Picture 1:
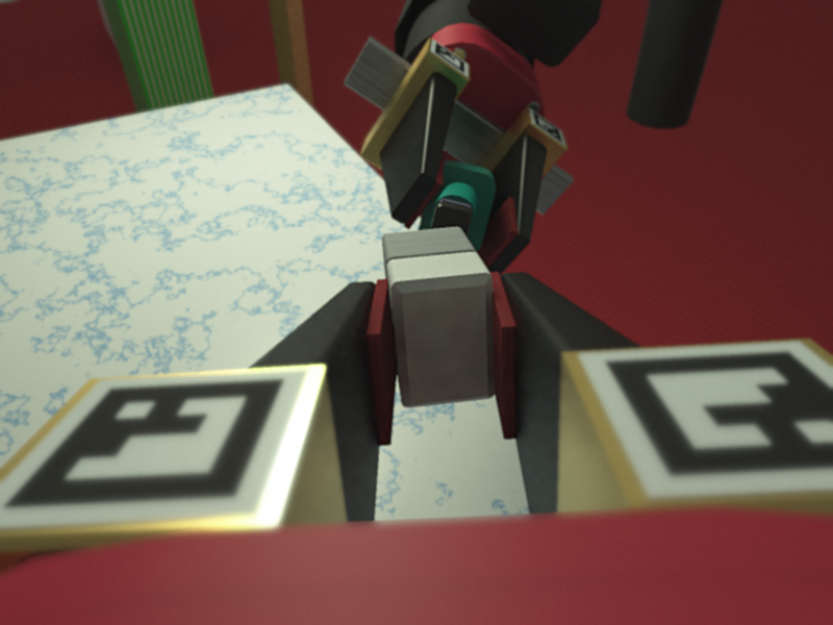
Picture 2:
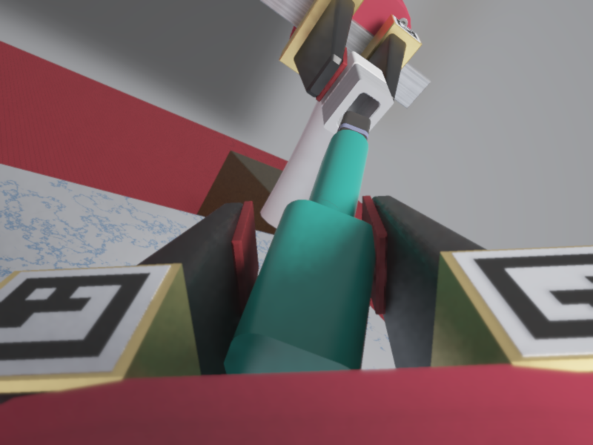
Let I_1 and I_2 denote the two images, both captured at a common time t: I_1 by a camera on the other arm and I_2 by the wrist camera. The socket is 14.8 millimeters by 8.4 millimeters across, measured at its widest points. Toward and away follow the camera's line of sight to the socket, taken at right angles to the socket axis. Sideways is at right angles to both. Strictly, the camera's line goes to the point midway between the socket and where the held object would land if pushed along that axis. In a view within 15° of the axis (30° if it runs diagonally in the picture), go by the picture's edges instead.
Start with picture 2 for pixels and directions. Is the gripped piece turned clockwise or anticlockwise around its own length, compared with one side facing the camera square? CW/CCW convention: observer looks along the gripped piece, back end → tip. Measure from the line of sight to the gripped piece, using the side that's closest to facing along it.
clockwise

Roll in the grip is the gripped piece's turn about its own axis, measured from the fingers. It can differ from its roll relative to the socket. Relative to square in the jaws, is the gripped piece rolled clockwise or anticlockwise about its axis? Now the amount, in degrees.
clockwise, 20°

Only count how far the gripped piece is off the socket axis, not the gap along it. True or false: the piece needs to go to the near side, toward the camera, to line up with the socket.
False

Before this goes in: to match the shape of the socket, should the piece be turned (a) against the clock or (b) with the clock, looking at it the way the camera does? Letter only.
b

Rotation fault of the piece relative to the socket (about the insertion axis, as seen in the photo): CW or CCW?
CCW

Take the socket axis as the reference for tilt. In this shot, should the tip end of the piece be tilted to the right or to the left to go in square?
It should be tilted to the left.

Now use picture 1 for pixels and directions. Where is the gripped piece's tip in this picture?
(446, 239)

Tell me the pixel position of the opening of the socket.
(425, 284)

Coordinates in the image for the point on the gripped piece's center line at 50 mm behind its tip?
(455, 212)

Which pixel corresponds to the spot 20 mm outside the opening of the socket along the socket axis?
(414, 253)

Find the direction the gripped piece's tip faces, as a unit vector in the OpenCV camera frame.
[-0.10, 0.27, -0.96]

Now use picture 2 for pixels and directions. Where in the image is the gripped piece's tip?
(350, 133)

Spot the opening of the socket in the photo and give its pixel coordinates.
(358, 114)

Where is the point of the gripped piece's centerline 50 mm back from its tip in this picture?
(319, 246)

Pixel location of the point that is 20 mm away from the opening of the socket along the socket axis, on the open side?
(365, 144)

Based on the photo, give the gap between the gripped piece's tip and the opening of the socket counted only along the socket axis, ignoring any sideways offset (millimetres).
22.9 mm

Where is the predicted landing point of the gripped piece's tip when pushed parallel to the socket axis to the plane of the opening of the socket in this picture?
(343, 99)

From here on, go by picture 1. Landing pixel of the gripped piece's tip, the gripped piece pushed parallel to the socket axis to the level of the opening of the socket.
(464, 272)
